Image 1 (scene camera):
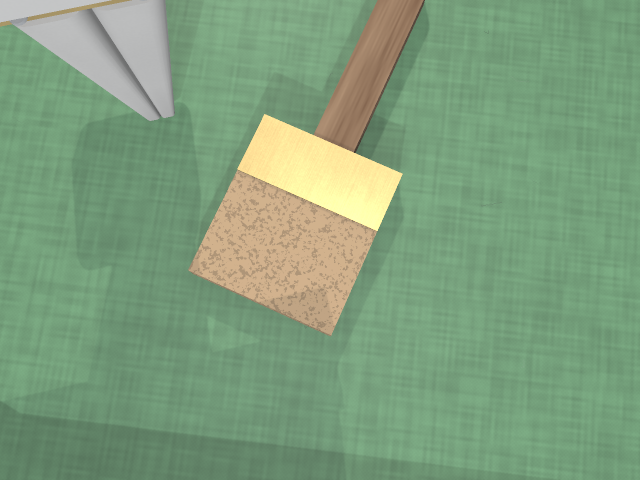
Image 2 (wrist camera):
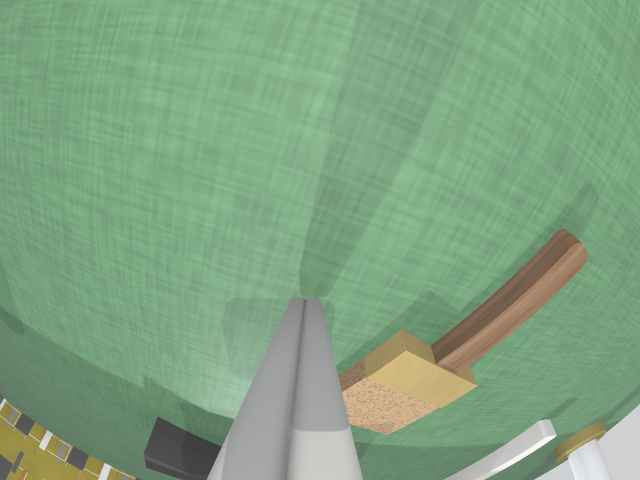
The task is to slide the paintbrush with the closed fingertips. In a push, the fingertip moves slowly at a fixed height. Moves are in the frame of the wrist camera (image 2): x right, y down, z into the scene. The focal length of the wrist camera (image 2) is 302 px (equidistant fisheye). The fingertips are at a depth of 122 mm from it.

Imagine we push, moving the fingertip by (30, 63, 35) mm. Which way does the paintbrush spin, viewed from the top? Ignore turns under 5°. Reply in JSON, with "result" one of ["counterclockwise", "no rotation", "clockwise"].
{"result": "counterclockwise"}
